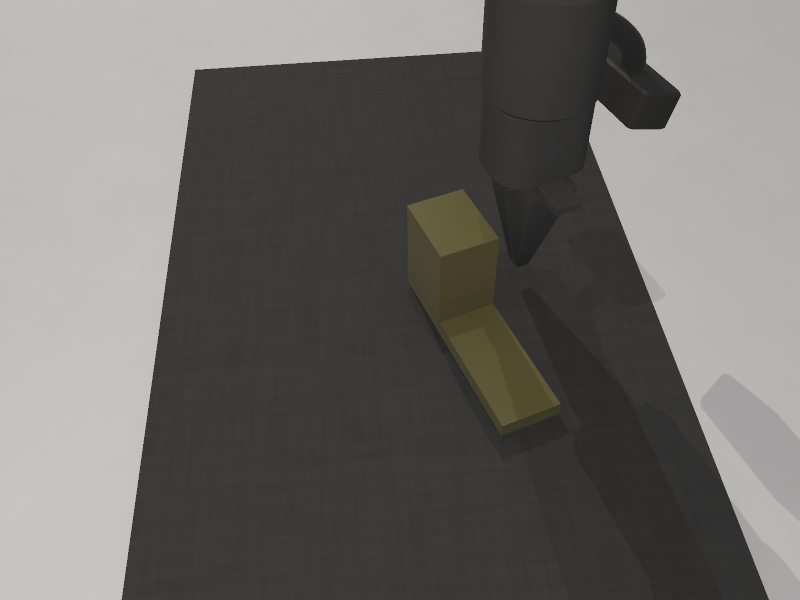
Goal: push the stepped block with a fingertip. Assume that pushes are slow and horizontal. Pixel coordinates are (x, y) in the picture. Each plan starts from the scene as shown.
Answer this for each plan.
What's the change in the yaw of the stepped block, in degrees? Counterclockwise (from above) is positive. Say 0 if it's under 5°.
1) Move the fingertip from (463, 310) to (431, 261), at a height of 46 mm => -15
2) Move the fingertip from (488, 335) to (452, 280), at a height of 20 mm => 0
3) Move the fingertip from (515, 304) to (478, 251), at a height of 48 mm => 6
